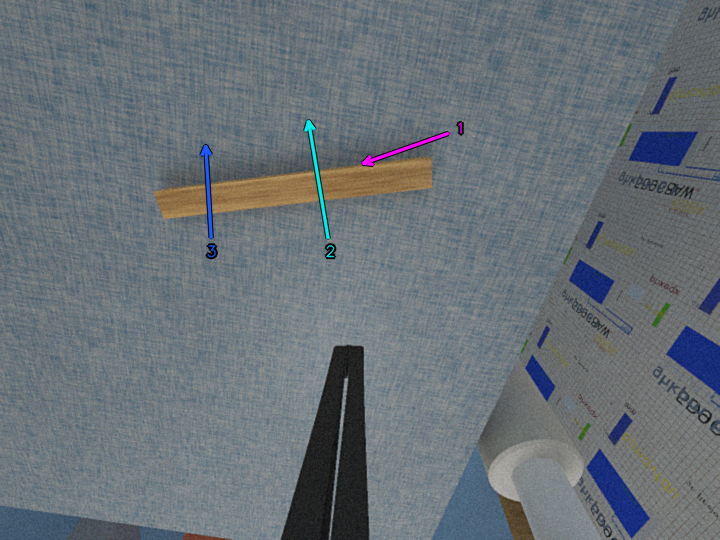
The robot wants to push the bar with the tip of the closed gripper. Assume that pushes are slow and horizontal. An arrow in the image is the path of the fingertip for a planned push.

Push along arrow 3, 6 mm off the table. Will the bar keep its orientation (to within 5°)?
No.
